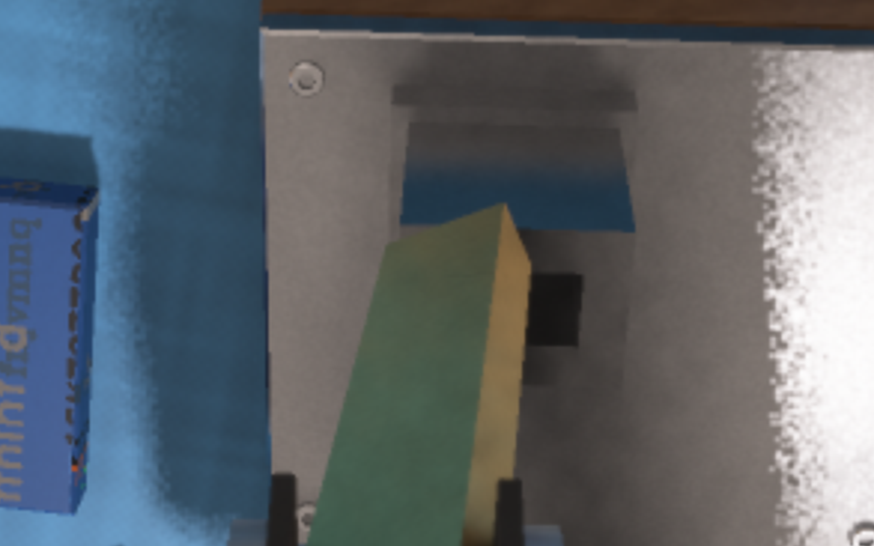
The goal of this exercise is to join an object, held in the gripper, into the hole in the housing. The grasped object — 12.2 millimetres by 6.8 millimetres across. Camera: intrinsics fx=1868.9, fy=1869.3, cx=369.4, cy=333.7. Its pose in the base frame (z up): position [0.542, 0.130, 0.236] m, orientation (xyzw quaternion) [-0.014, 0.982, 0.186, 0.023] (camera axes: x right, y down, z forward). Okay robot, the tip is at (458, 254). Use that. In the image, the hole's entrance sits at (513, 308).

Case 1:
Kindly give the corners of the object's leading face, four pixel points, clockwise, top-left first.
(385, 244), (504, 202), (531, 264), (413, 305)

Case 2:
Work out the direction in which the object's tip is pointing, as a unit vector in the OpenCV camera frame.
[0.11, -0.43, 0.90]

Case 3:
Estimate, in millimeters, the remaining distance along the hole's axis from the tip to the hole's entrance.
9.3 mm

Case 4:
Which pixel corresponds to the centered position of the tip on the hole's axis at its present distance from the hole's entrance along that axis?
(514, 354)

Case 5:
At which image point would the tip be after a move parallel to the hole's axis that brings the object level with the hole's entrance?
(459, 211)

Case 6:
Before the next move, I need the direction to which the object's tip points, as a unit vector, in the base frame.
[-0.06, -0.07, -1.00]

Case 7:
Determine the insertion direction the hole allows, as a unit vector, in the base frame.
[0.00, -0.14, -0.99]

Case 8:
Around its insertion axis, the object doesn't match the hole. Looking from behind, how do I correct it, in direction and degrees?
Clockwise by 24°

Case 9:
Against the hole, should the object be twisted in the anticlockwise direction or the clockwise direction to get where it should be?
clockwise

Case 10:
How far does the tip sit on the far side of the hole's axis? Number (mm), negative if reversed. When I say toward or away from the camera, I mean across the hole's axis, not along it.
-11.1

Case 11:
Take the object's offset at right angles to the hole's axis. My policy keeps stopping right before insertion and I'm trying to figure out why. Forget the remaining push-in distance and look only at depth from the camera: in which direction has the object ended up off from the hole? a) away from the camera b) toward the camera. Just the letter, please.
b

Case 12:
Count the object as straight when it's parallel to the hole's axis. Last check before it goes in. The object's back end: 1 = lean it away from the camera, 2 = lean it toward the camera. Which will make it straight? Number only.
1

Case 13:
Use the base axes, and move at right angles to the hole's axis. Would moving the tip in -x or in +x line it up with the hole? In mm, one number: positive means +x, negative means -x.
-5.9
